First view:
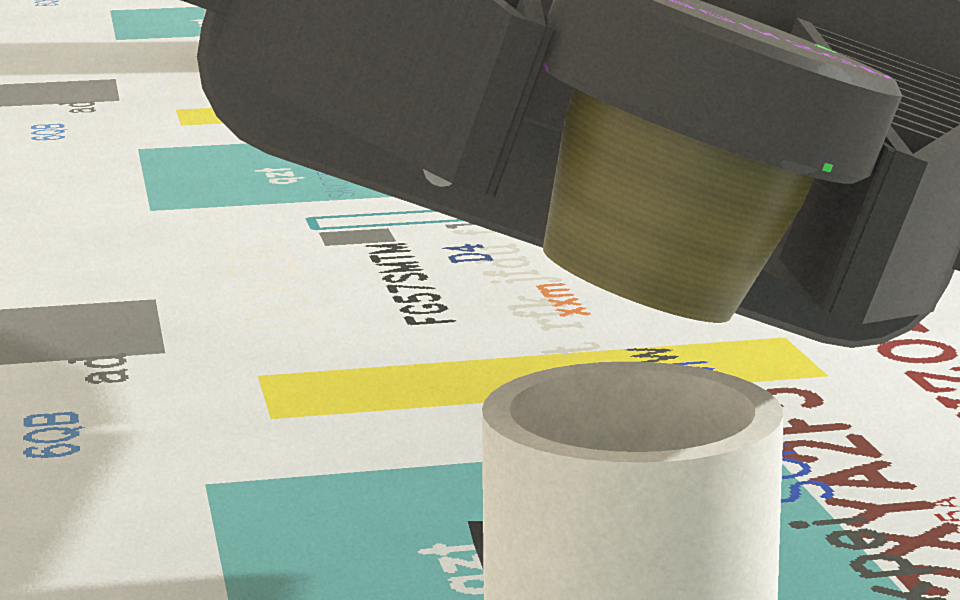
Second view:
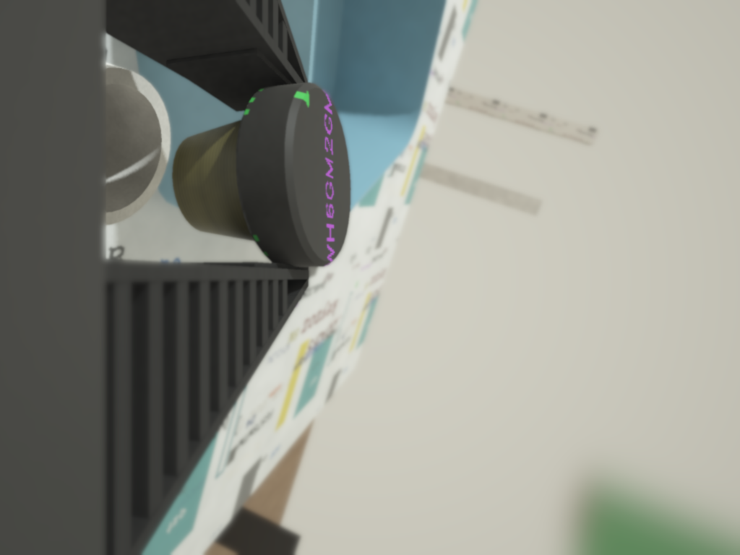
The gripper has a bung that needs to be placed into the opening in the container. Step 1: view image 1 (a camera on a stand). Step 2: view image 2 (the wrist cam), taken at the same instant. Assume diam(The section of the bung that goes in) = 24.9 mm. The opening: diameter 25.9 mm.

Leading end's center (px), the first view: (636, 282)
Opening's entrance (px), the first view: (631, 408)
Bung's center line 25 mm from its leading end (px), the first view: (726, 46)
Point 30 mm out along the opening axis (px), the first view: (634, 129)
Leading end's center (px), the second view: (203, 184)
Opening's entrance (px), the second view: (116, 151)
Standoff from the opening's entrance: 0.0159 m
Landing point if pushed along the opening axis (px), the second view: (140, 161)
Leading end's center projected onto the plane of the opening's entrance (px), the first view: (635, 432)

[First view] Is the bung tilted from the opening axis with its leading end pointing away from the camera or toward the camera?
Toward

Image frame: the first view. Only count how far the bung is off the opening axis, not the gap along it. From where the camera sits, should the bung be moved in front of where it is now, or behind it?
behind

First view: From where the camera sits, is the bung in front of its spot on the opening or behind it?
in front

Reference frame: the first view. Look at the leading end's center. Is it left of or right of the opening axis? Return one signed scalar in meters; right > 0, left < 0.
0.0003

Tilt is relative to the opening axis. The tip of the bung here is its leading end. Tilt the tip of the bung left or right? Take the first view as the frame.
Right

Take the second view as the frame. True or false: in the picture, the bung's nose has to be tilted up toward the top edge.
True

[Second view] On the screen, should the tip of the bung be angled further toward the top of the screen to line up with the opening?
Yes
